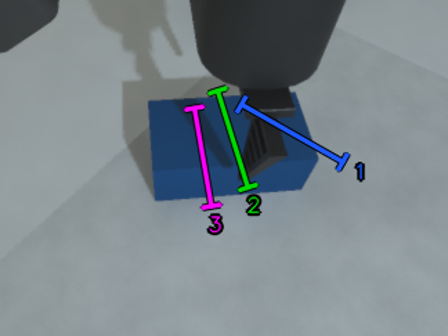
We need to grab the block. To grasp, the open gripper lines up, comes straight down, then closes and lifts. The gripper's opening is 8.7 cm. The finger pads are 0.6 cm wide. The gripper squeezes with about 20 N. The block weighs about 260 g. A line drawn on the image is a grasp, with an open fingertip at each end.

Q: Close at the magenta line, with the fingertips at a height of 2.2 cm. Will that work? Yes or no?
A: Yes
